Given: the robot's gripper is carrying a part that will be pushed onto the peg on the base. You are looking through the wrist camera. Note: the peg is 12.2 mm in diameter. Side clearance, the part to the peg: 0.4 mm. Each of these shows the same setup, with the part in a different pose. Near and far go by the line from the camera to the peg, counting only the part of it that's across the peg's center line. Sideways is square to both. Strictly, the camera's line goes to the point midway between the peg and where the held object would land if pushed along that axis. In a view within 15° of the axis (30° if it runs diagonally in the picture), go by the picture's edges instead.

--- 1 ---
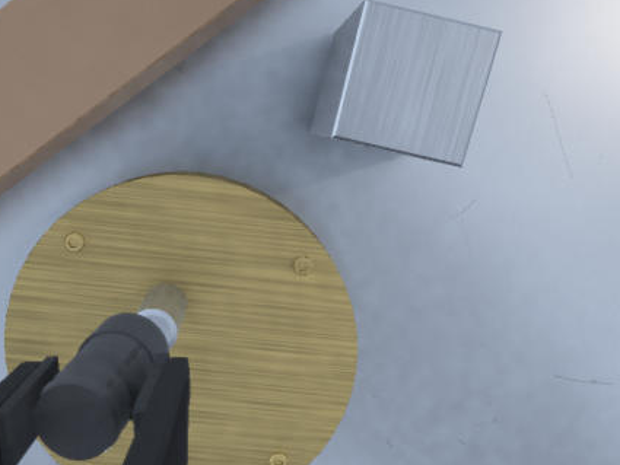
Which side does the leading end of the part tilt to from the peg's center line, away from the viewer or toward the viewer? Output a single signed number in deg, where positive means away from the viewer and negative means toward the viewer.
-6

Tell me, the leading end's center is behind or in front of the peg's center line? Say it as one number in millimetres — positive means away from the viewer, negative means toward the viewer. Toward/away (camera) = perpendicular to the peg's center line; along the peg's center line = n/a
-4

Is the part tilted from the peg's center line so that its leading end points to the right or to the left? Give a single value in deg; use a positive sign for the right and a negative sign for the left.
4
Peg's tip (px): (152, 333)
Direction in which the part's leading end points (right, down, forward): [0.13, -0.34, 0.93]

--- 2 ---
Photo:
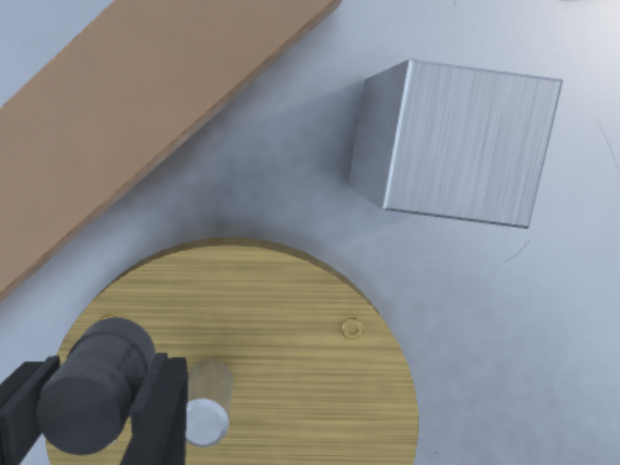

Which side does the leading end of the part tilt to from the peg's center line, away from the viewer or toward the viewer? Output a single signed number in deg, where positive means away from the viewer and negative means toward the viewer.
0

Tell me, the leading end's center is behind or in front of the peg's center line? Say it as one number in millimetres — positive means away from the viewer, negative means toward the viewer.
-13

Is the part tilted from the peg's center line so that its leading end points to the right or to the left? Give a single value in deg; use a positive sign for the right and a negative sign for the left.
0
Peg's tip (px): (202, 425)
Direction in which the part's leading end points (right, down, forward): [0.03, -0.28, 0.96]

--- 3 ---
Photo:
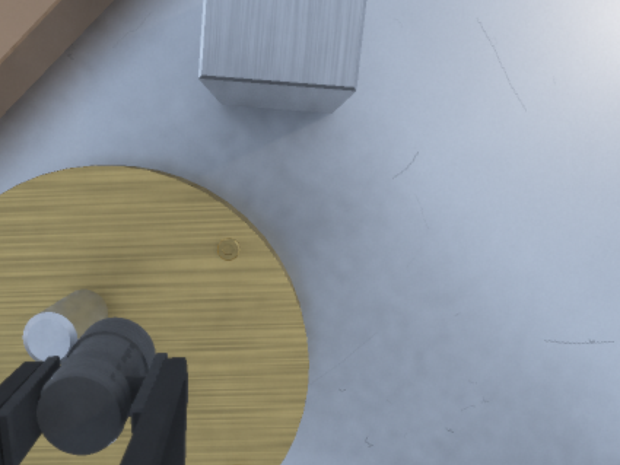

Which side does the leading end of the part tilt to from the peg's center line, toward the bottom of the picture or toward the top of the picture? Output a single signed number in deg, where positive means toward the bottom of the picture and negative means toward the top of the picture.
-3

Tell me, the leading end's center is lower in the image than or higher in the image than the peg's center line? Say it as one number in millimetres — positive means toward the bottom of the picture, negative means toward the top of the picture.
2

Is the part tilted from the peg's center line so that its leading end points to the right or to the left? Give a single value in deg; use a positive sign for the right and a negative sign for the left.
-1
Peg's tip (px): (48, 340)
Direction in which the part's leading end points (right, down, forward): [0.03, -0.28, 0.96]

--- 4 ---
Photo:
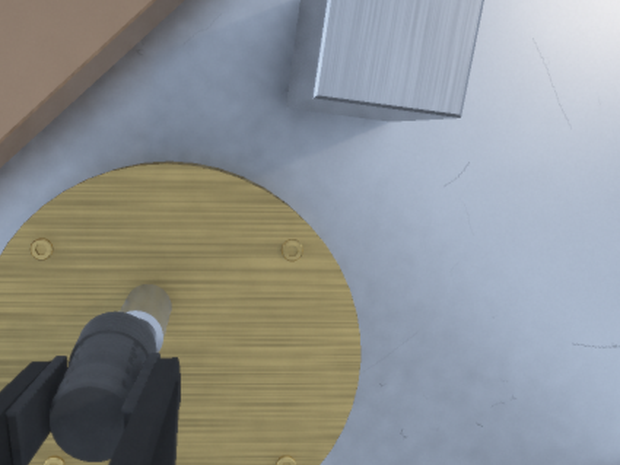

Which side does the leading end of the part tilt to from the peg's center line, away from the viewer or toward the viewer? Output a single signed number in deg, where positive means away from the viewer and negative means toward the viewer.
-4

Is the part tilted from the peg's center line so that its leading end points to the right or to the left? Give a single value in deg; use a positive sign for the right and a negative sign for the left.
-2
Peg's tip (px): (135, 338)
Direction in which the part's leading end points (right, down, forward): [-0.03, -0.36, 0.93]

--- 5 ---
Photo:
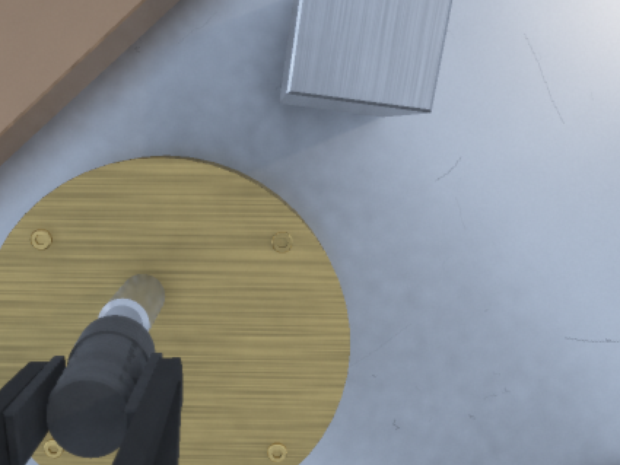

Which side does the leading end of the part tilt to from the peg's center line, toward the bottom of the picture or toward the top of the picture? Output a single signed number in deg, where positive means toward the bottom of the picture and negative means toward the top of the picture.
-2

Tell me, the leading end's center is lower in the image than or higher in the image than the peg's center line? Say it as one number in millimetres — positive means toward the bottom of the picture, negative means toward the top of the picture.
1

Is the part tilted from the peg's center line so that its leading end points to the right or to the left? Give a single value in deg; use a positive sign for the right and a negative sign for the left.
-3
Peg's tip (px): (122, 325)
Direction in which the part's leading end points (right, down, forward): [-0.02, -0.31, 0.95]

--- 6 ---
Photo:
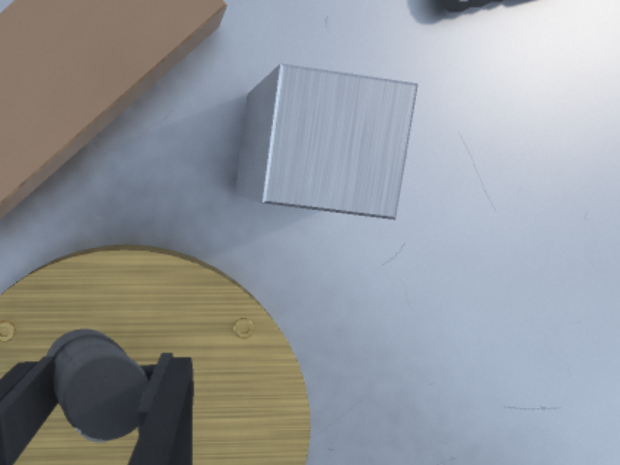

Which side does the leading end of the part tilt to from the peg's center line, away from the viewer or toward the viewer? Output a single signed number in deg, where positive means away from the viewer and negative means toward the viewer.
9

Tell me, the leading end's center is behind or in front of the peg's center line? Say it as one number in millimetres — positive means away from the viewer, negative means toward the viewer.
-16

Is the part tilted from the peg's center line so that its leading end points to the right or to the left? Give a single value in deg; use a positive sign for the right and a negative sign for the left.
-10
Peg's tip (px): (99, 420)
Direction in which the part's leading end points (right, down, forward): [-0.29, -0.13, 0.95]

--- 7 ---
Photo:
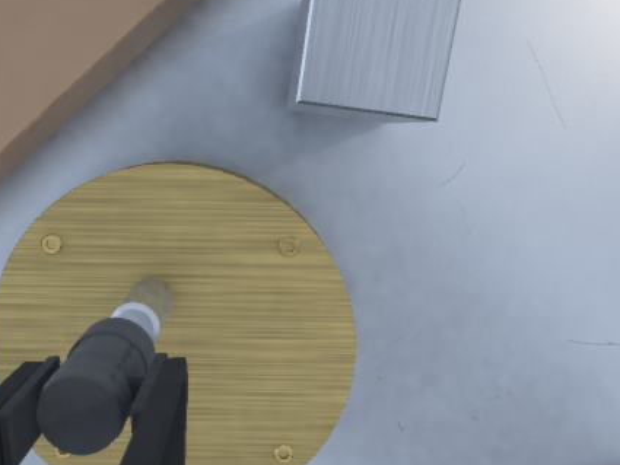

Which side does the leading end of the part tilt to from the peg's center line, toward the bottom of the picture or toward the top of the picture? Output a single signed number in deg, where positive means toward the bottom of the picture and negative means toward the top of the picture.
0

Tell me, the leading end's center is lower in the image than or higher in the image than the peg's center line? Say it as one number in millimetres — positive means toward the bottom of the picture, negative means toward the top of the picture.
0

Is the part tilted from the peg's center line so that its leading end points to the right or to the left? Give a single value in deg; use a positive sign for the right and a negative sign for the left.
0
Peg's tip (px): (133, 328)
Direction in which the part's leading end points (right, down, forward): [0.03, -0.28, 0.96]
